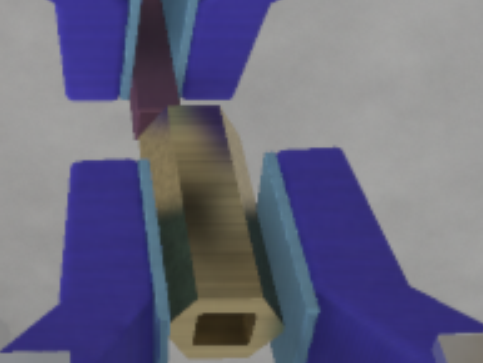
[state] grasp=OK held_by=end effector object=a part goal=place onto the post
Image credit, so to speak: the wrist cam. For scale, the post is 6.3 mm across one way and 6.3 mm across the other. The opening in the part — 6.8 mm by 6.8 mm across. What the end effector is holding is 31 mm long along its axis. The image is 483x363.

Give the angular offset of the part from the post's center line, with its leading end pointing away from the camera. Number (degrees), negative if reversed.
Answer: 0
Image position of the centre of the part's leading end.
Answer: [188, 135]
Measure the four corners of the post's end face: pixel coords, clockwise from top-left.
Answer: [137, 111], [182, 110], [177, 142], [133, 142]
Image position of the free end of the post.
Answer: [157, 126]
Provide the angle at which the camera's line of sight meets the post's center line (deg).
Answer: 46
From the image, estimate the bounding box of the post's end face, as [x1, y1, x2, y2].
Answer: [133, 110, 182, 142]
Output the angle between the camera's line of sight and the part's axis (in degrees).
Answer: 46
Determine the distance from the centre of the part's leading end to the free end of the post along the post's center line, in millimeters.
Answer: 1.8
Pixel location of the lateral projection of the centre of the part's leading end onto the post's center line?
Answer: [159, 136]
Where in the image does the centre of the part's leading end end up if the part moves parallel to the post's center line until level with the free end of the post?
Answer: [187, 126]
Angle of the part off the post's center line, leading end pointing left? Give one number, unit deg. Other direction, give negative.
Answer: 0
